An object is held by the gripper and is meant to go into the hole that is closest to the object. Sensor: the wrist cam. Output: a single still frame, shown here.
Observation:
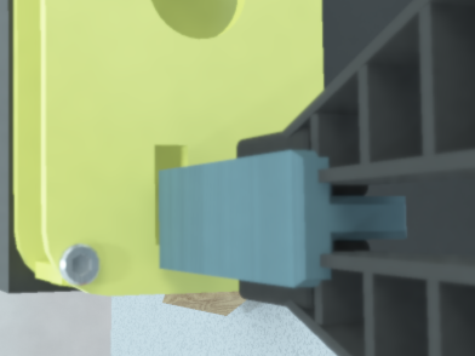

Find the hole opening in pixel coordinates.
(200, 194)
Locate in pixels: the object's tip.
(200, 219)
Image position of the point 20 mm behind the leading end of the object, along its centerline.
(258, 218)
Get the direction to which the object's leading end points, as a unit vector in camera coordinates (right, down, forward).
[-0.32, 0.06, 0.95]
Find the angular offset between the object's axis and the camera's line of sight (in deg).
26°
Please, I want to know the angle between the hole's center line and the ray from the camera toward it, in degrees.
26°
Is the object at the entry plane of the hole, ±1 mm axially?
yes
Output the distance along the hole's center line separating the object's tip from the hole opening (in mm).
0.2 mm
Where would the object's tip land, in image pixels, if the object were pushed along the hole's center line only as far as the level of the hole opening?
(200, 219)
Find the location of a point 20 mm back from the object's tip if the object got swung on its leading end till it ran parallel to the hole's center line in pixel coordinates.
(258, 218)
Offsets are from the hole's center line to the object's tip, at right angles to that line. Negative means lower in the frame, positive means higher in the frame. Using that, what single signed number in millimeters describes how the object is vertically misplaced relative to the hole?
-4.3 mm
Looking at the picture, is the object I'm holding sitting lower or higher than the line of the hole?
lower
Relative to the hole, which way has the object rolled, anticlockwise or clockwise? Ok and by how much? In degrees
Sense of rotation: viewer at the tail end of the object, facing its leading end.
0°
